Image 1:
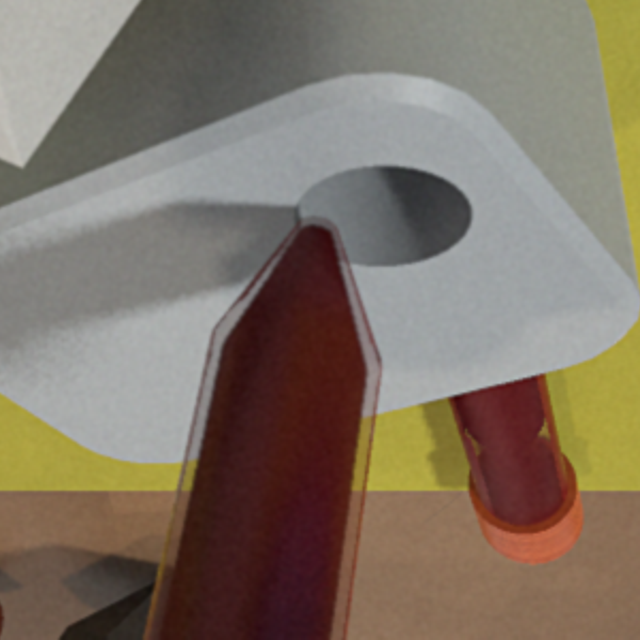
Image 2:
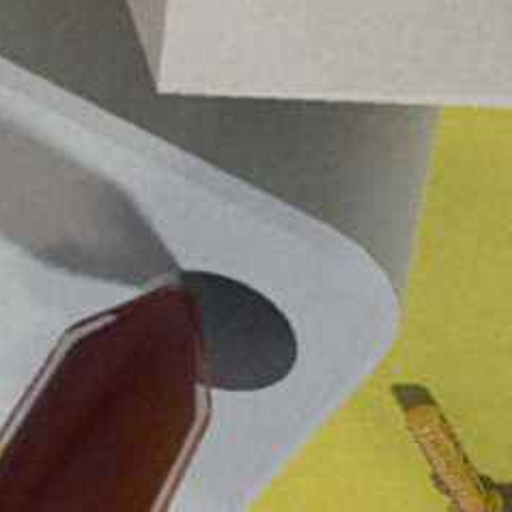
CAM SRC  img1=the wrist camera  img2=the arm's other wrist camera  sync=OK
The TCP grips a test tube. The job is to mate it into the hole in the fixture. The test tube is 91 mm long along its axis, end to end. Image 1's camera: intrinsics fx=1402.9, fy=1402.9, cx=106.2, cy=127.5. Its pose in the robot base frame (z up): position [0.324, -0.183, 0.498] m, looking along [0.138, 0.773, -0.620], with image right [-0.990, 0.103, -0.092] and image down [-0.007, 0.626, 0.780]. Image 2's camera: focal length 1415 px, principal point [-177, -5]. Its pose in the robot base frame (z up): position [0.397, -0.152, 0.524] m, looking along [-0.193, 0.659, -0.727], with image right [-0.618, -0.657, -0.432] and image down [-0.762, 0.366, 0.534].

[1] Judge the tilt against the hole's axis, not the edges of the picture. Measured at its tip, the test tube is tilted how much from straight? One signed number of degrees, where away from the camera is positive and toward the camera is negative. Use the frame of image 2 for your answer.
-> +5.6°

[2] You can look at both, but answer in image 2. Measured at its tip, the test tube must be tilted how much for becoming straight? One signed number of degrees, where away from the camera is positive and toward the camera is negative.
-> -5.6°
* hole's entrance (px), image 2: [213, 332]
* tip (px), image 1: [317, 227]
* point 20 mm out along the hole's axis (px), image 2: [165, 479]
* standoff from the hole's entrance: 1.6 mm
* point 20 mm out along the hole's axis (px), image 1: [388, 400]
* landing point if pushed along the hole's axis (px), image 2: [183, 288]
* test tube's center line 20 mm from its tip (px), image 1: [285, 408]
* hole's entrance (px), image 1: [382, 218]
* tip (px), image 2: [179, 298]

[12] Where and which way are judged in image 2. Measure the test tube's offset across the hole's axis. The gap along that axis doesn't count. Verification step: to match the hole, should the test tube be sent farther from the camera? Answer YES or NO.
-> YES

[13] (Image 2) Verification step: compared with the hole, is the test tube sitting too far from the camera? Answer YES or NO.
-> NO

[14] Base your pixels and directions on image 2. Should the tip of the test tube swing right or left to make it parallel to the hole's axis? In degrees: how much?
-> left, 6.1 degrees

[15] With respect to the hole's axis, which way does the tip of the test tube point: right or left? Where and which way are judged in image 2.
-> right

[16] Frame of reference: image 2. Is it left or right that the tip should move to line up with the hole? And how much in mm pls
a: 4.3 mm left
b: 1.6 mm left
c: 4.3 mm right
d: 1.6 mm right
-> c

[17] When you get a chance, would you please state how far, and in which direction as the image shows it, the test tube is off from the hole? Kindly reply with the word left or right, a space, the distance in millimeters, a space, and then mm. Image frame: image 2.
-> left 4.3 mm
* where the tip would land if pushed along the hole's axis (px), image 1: [317, 214]
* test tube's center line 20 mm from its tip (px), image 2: [109, 422]

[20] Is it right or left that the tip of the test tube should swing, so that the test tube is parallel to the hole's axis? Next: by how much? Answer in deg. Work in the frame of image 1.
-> left, 8.2 degrees

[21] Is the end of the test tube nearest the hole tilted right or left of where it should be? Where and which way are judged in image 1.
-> right
